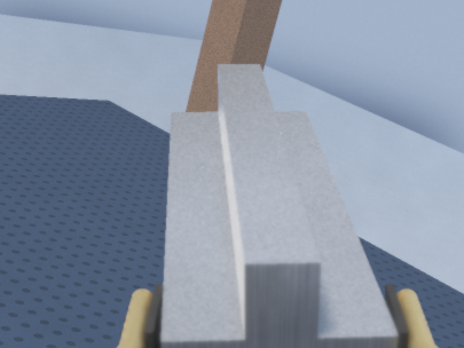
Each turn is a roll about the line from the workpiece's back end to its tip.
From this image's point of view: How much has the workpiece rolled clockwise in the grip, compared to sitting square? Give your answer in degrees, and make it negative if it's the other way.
0
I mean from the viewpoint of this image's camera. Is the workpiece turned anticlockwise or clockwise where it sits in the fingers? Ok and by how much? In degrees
0°
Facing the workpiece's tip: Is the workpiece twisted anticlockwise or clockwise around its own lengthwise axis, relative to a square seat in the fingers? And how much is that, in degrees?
0°
